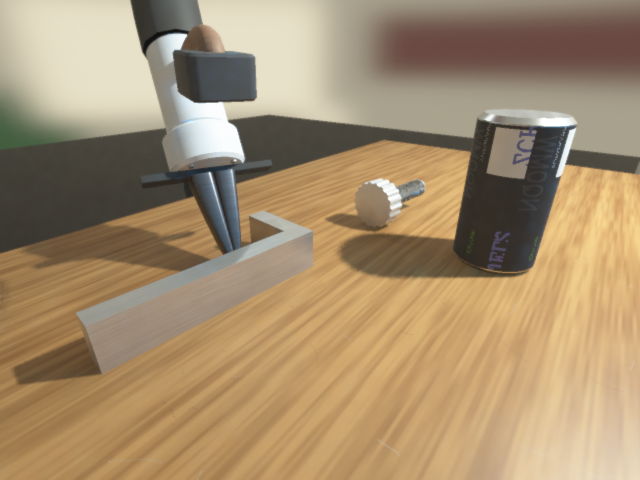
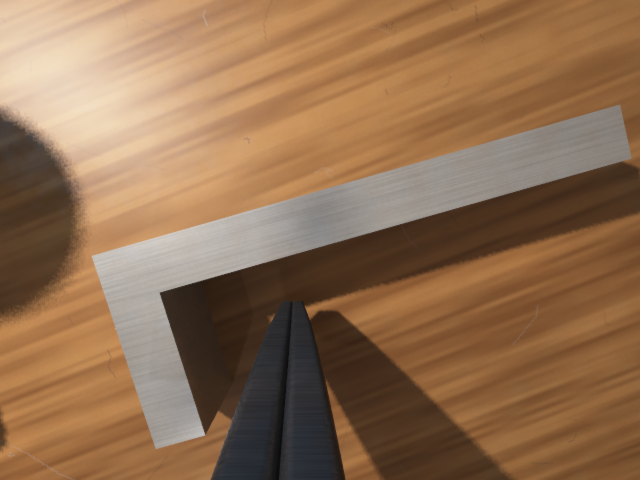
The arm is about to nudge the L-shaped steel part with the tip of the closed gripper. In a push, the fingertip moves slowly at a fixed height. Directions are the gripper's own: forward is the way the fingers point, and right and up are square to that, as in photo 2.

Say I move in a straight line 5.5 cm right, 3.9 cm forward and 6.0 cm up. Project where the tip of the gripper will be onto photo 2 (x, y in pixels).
(441, 117)

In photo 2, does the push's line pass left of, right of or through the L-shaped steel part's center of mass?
Right of it

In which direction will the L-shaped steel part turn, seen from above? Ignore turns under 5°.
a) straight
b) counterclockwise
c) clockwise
b

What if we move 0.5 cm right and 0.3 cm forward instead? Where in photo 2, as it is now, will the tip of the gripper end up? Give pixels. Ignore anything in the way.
(306, 306)

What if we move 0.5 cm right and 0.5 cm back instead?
(307, 321)
